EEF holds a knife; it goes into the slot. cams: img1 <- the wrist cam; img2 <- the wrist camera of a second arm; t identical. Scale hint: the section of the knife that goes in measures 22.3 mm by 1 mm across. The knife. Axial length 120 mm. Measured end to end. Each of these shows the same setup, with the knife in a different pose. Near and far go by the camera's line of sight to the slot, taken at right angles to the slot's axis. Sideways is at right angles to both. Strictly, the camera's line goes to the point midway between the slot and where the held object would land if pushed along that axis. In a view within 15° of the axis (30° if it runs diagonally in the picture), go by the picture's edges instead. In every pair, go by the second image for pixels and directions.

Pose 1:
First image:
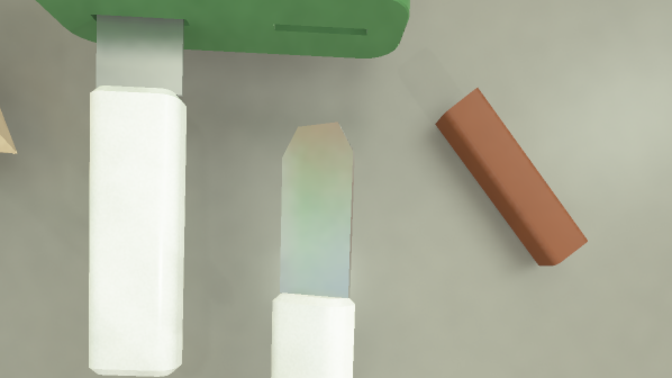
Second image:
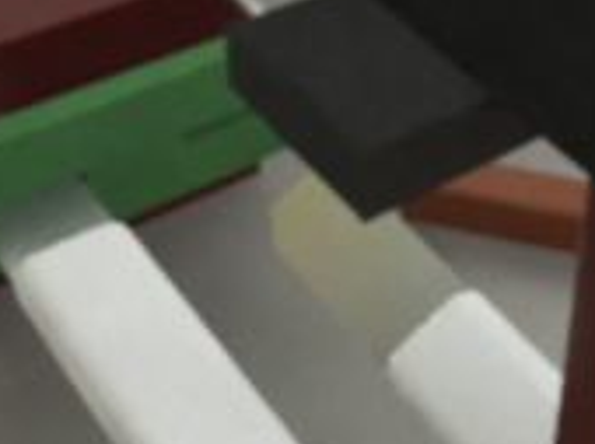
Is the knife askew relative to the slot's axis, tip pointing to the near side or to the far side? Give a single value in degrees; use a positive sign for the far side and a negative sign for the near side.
-1.8

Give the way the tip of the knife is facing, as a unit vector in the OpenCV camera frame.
[-0.62, -0.59, 0.52]

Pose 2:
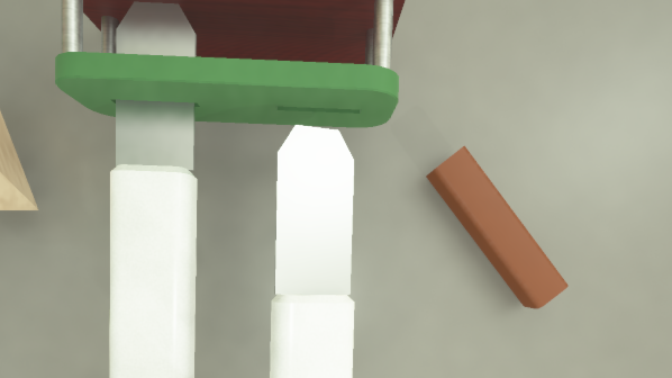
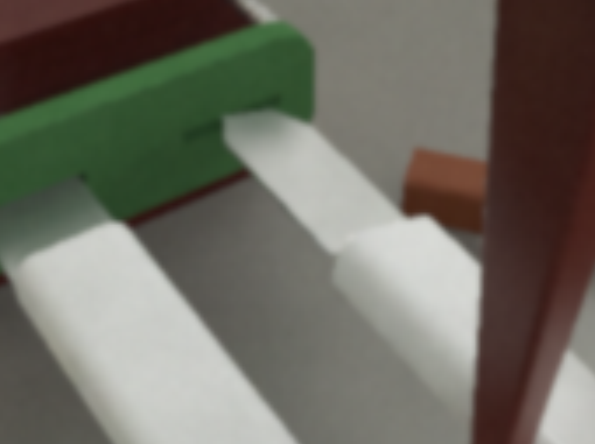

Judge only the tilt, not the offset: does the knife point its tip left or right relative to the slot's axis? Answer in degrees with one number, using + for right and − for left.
-0.3

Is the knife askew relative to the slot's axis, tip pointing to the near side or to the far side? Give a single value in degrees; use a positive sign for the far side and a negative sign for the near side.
-0.1

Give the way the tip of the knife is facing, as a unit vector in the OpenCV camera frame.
[-0.61, -0.57, 0.54]

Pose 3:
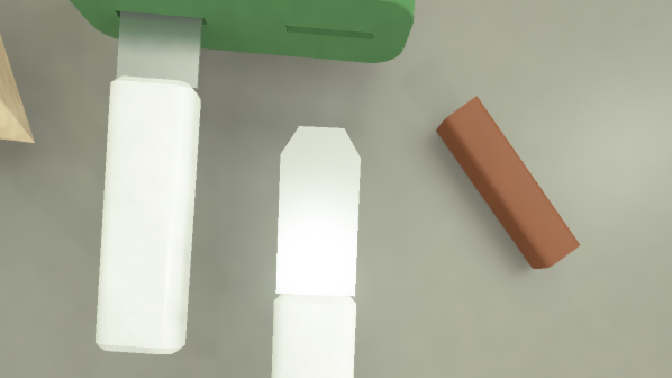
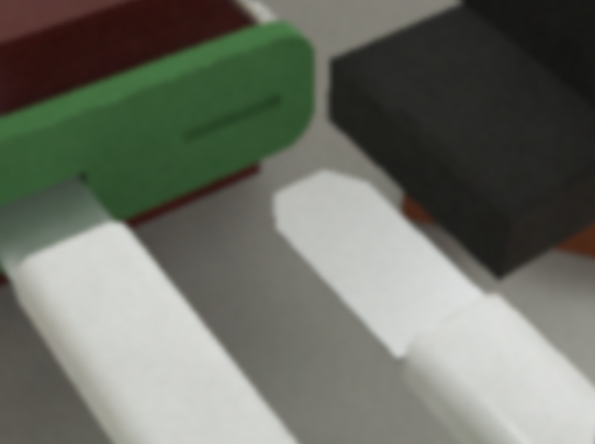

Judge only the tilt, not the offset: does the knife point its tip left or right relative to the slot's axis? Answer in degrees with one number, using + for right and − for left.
-0.5

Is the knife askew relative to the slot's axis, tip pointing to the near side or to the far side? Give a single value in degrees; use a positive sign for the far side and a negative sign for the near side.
-2.9

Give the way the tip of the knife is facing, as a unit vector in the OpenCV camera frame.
[-0.63, -0.59, 0.50]
